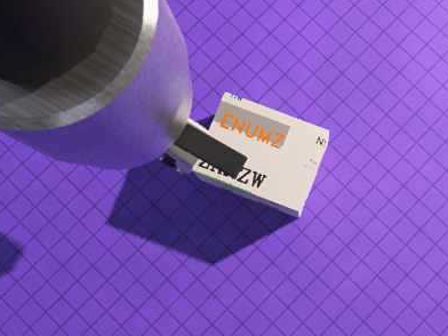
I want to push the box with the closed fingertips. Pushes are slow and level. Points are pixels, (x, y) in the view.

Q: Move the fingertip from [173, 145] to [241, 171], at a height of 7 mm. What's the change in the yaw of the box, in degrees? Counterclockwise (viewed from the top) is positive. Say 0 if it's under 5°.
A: 22
